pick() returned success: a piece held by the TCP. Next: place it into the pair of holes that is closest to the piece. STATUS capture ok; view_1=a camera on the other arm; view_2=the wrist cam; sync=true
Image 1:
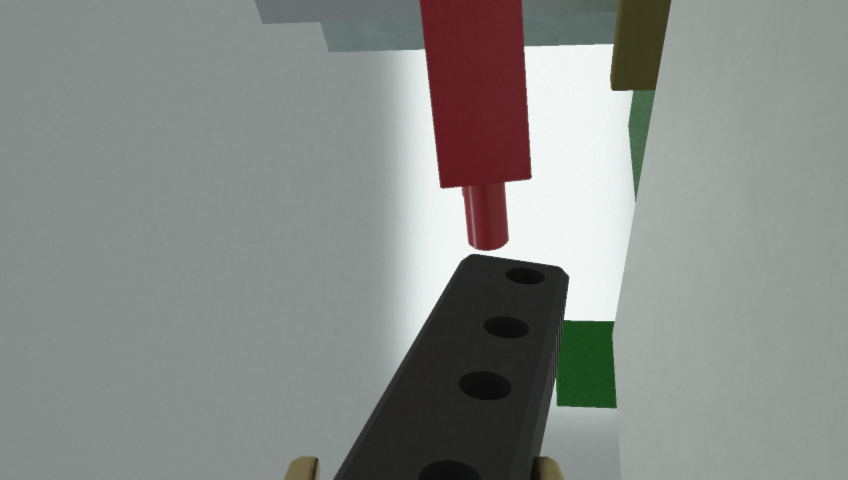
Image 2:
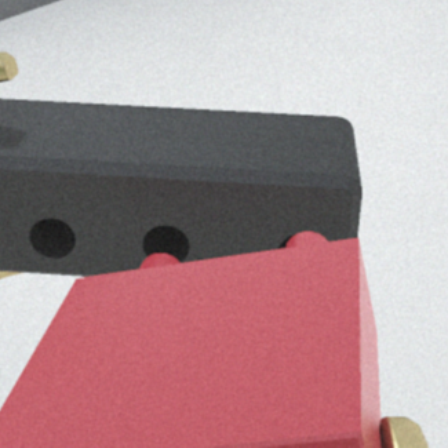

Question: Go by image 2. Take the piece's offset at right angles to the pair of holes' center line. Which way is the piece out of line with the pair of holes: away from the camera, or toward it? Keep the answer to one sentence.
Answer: It is out of line toward the camera.
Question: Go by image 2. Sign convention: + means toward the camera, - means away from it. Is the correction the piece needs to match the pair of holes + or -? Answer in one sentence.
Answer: The correction is -.
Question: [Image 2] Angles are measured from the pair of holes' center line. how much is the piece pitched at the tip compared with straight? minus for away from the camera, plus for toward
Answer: -8°
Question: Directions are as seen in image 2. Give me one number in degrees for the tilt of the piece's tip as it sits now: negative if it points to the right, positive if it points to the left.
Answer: -4°
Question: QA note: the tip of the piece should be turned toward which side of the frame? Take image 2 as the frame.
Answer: Left
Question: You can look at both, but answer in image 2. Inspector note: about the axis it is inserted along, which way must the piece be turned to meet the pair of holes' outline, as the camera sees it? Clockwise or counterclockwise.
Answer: clockwise
